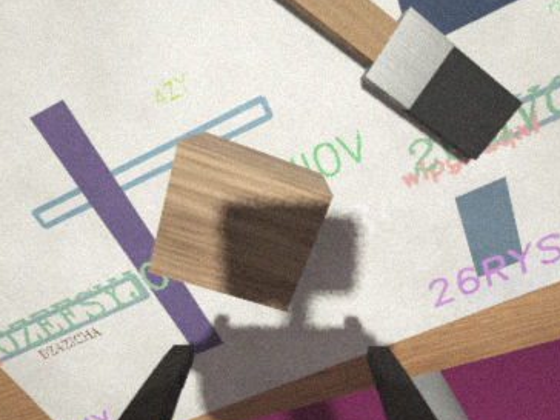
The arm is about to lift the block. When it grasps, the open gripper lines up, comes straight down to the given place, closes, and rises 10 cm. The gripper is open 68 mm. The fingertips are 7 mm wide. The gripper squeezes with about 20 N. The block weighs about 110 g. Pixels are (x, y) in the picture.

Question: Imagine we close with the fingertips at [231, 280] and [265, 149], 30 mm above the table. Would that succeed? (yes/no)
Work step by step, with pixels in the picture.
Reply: Way in: clear.
The fingers overlap it by 19 mm from their tips.
Width at the pads: 59 mm
Once gripped, the pads press on it head-on.
Weight: about 110 g
Center of mass: [243, 217], 2 mm horizontally from the middle of where it's gripped
The pads can hold that.
Answer: yes
